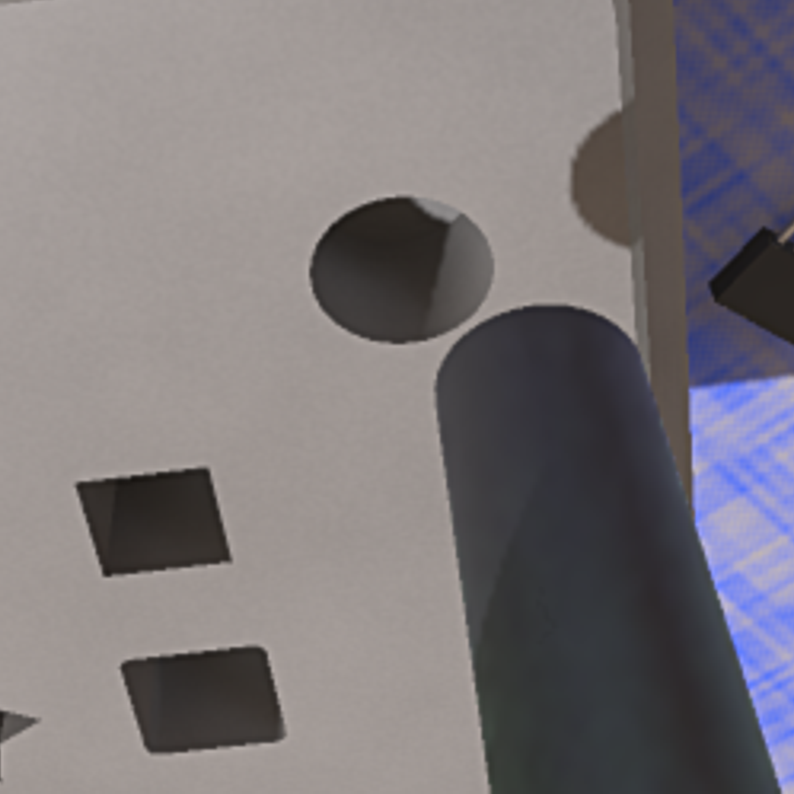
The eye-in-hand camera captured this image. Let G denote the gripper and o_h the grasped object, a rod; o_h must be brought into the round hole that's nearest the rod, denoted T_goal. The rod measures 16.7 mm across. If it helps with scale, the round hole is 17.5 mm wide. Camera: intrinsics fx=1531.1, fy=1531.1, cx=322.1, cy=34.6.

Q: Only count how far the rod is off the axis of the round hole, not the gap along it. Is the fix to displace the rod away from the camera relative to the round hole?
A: Yes
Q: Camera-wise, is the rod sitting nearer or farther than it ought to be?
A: nearer
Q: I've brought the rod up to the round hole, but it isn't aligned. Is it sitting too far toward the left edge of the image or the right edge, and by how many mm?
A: The right edge, 10.2 mm
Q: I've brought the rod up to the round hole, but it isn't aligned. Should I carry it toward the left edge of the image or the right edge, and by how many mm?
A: The left edge, 10.2 mm
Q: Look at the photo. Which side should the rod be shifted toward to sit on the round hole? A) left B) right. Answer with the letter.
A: A
